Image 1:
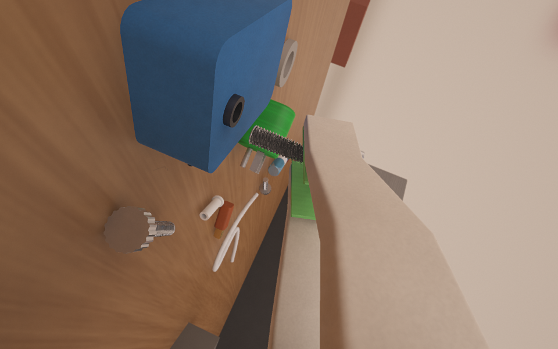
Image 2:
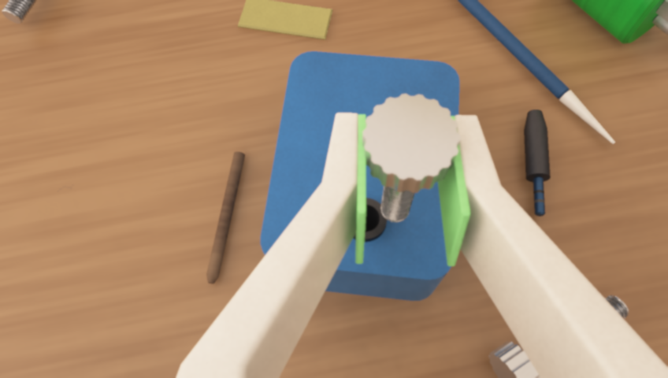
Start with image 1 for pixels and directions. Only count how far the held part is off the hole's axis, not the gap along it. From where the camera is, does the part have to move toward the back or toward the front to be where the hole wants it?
front
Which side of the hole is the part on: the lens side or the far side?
the far side
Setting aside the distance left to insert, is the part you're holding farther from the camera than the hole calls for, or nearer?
Farther
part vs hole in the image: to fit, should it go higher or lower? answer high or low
high
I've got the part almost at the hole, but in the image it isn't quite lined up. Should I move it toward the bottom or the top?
top
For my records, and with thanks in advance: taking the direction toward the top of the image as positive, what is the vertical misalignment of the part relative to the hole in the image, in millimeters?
-6 mm
